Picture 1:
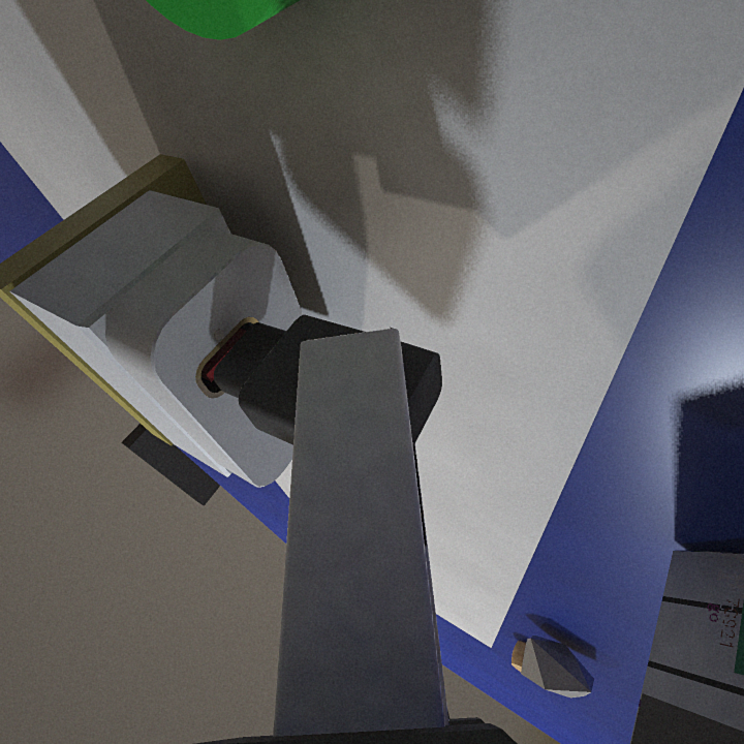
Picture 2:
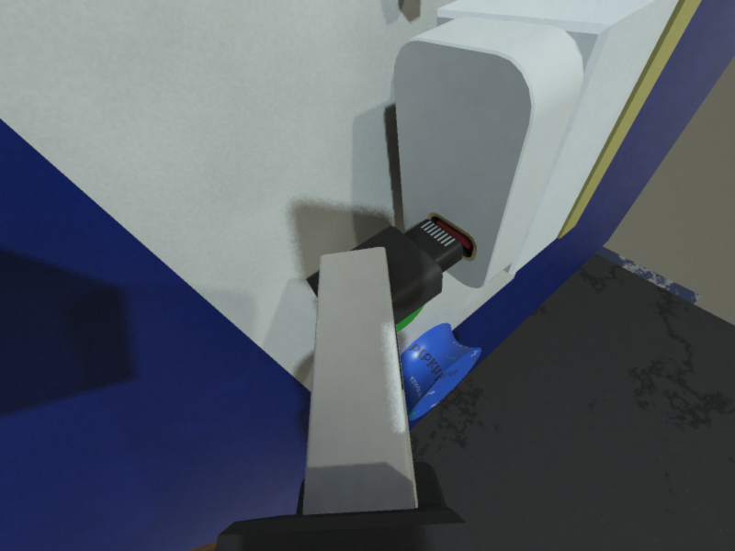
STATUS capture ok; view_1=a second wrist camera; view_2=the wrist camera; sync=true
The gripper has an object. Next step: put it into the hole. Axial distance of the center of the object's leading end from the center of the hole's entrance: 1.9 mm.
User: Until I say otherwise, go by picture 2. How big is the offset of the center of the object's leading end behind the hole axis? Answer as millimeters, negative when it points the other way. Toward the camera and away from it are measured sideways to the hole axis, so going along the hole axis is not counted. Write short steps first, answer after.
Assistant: Picture 2: tip at (443, 238), hole at (450, 236)
Picture 1: tip at (242, 356), hole at (232, 357)
Let g be the gap along the axis, d the offset away from picture 2's camera, and s the offset downward in picture 2
s ≈ -0.7 mm
In picture 2 it looks 1.9 mm out along the axis: 0.84 g + 0.54 d = 1.9
In picture 1 it looks 1.6 mm out along the axis: 0.75 g - 0.37 d - 0.55 s = 1.6
Solving: g = 1.9 mm, d = 0.6 mm
=> 0.6
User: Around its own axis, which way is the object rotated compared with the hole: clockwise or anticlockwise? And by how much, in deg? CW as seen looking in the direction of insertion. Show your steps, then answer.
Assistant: Across its tip, its midline runs from (425, 224) to (463, 254)
Matched to the hole, that would run from (425, 224) to (463, 254)
So it's rolled about 0°
=> 0°
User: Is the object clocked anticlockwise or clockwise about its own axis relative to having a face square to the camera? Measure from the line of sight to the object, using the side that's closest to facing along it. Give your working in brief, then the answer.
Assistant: Across its tip, its midline runs from (425, 224) to (463, 254)
Square to the camera, that would run from (427, 216) to (458, 261)
So it's rolled about 33° anticlockwise
=> anticlockwise
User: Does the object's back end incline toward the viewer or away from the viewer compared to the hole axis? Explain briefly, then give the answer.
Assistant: If it were straight, the object would be seen about 58° from end-on
It's seen about 62° from end-on
Its back end leans 62 - 58 = 4° away from the viewer, so its tip points toward the viewer
=> away
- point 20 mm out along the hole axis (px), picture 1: (311, 392)
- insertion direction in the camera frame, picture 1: [-0.84, -0.33, 0.42]
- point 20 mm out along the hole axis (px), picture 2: (396, 275)
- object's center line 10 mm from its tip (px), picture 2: (415, 257)
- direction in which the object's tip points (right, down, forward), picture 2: [0.81, -0.54, 0.21]
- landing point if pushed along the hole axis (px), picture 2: (448, 235)
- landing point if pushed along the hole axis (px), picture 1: (235, 353)
